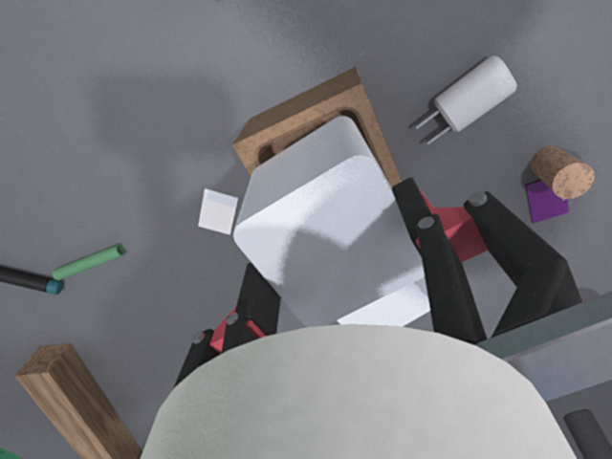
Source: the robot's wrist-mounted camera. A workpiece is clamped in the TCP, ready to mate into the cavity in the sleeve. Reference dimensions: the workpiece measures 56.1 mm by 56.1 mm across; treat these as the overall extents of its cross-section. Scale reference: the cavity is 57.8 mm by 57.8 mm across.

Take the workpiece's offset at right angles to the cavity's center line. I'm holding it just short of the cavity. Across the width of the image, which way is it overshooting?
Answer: To the right.
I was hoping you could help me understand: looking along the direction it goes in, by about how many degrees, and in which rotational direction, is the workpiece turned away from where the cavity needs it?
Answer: 6.4° counterclockwise
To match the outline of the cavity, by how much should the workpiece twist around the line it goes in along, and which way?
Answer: Clockwise, 6.4°.
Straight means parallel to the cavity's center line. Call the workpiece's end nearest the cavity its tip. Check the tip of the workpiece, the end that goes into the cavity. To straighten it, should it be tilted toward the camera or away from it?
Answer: Toward the camera
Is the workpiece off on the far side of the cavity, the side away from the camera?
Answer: No
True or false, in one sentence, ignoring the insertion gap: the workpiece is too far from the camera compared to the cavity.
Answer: False, it is not too far from the camera.
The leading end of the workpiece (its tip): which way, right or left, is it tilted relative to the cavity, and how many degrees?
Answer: Left, 4.0°
